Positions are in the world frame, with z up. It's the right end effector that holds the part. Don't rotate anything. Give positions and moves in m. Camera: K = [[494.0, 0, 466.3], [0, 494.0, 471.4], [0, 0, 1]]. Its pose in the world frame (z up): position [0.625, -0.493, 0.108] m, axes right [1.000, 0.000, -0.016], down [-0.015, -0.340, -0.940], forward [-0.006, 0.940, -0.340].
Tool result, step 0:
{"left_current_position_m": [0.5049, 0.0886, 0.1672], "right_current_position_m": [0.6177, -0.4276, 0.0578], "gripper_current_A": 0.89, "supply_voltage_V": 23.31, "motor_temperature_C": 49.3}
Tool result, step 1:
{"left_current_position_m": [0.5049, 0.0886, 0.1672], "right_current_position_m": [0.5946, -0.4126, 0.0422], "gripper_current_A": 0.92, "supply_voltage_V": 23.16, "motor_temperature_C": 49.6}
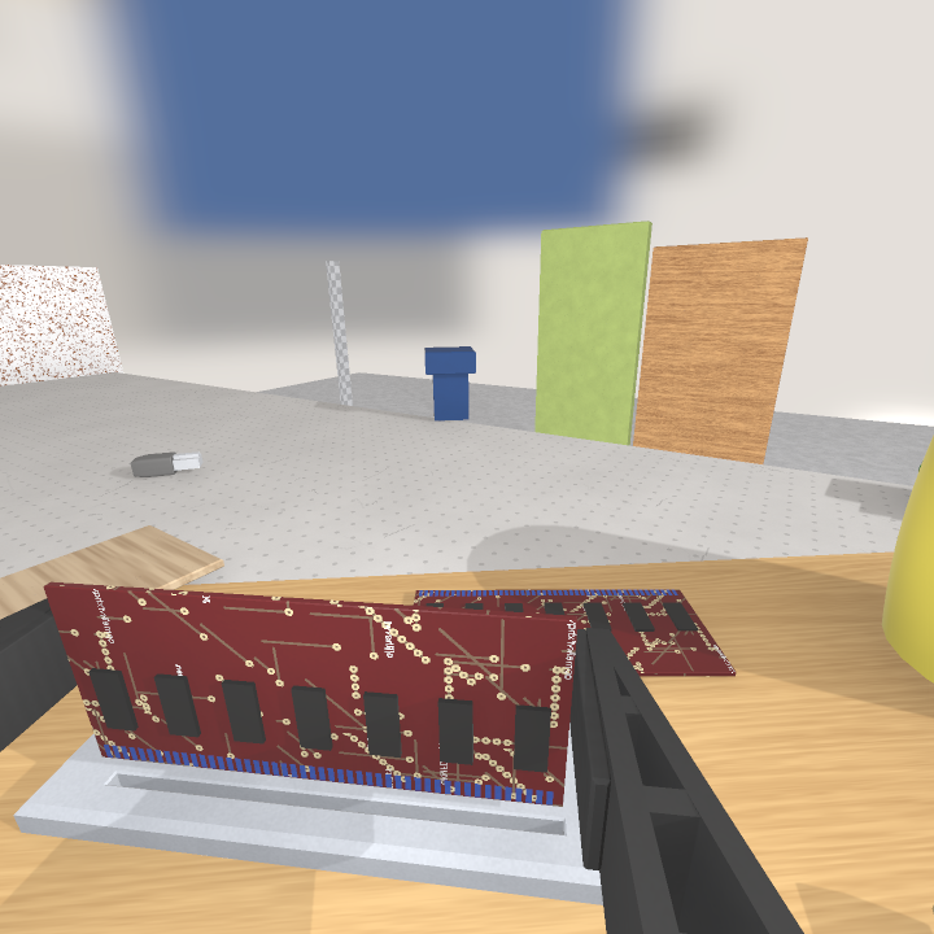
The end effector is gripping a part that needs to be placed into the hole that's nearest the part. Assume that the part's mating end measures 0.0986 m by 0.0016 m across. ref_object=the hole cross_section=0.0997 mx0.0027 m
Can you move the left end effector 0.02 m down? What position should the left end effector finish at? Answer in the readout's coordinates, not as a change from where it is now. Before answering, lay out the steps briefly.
Now at [0.5049, 0.0886, 0.1672]
Move by [0.0000, 0.0000, -0.0200]
x: 0.5049 + 0.0000 = 0.5049
y: 0.0886 + 0.0000 = 0.0886
z: 0.1672 - 0.0200 = 0.1472
Answer: [0.5049, 0.0886, 0.1472]
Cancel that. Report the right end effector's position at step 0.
[0.6177, -0.4276, 0.0578]
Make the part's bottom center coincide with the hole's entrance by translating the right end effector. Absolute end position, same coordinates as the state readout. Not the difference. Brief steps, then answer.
Now at [0.5946, -0.4126, 0.0422]
Move by [0.0000, 0.0000, -0.0067]
x: 0.5946 + 0.0000 = 0.5946
y: -0.4126 + 0.0000 = -0.4126
z: 0.0422 - 0.0067 = 0.0355
Answer: [0.5946, -0.4126, 0.0355]
